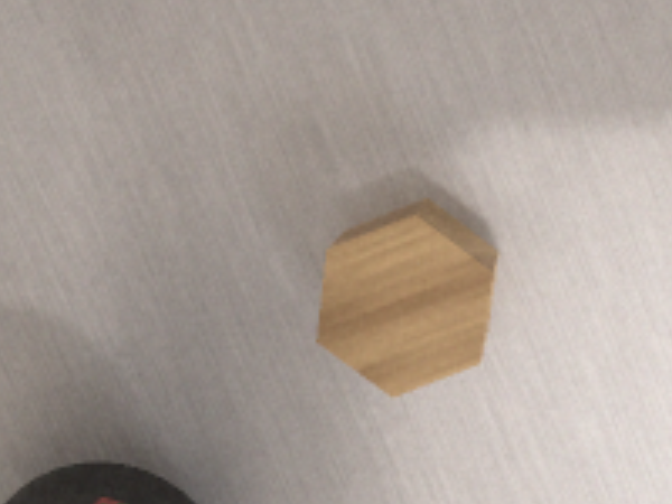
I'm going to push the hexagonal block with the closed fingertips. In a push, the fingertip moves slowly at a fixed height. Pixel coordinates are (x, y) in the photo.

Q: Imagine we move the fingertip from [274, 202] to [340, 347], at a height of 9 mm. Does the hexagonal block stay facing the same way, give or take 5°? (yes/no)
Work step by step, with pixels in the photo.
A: In the photo, it goes mostly down.
The center of mass is at [410, 295].
The push's line passes left of the center of mass.
Pushing down, left of the center of mass, turns it counterclockwise.
Answer: no
